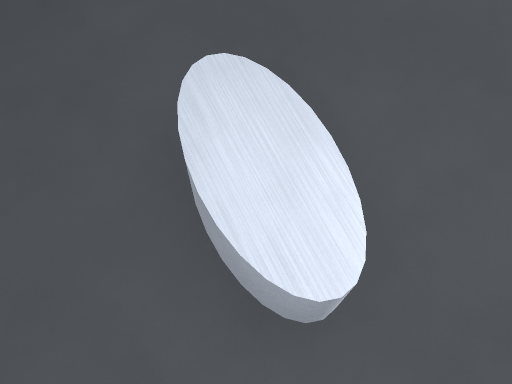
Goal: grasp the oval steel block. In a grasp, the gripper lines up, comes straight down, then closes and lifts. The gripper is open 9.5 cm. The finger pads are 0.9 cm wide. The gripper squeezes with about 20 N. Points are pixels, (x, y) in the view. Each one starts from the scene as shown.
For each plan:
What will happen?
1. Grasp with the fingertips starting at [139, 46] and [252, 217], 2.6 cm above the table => A finger hits the oval steel block on the way in.
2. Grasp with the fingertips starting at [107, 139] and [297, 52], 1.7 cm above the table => It slips out as the fingers close.
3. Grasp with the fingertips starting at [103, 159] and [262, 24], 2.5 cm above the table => It slips out as the fingers close.
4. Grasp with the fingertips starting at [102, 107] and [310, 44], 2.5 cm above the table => It slips out as the fingers close.
